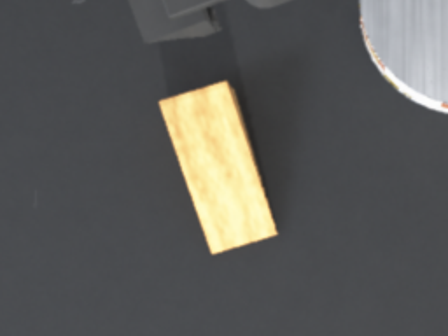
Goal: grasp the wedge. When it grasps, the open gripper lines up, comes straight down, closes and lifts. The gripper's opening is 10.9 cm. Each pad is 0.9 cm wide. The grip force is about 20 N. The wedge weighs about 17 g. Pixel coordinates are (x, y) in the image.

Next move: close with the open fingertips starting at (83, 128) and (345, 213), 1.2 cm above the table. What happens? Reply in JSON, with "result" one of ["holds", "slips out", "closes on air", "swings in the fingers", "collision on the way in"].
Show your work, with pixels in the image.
Way in: clear.
The fingers overlap it by 1.2 cm from their tips.
They meet a corner or a slope.
That's too steep for friction to hold.
Answer: {"result": "slips out"}
